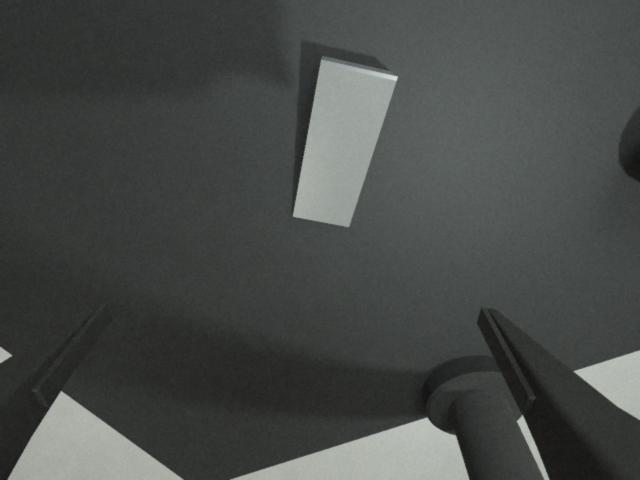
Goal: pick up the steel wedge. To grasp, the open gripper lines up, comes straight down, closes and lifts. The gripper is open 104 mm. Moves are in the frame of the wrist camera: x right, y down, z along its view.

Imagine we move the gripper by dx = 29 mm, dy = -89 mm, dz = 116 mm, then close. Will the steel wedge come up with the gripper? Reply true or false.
true

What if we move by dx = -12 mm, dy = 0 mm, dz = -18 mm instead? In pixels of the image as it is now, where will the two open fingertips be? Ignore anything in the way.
(14, 325) and (458, 330)

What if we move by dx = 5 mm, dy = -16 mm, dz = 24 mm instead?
(163, 251) and (462, 253)

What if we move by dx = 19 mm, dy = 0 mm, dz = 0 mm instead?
(176, 311) and (545, 314)

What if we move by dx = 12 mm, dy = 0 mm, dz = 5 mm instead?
(158, 308) and (511, 311)

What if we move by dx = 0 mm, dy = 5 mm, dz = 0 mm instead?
(110, 328) and (478, 332)
